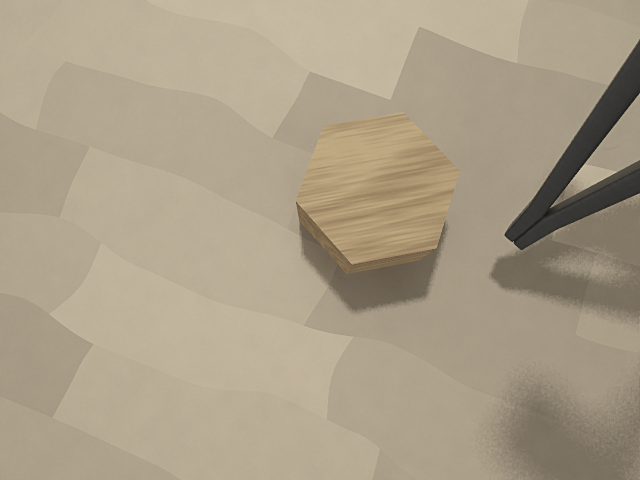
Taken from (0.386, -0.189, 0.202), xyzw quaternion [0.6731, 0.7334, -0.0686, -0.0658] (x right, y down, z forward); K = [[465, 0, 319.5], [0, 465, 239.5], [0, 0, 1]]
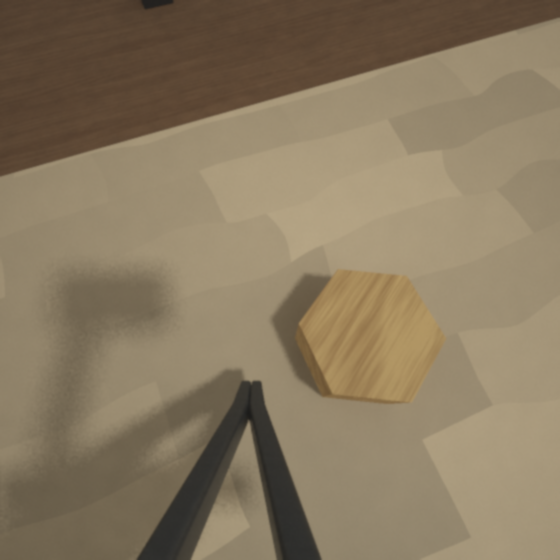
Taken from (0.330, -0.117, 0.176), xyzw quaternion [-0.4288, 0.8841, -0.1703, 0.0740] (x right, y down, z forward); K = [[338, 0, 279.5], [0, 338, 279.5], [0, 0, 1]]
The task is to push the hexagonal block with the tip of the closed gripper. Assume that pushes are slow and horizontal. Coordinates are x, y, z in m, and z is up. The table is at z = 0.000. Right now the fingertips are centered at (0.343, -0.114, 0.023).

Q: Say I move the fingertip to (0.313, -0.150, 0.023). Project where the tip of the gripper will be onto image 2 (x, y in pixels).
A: (360, 393)

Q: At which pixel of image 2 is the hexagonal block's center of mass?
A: (363, 338)

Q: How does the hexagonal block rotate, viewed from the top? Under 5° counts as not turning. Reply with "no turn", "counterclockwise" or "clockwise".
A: counterclockwise

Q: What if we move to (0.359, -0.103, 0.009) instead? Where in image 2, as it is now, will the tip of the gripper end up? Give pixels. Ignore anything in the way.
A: (213, 380)

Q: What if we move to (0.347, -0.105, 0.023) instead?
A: (228, 396)

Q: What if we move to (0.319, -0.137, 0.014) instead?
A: (325, 402)
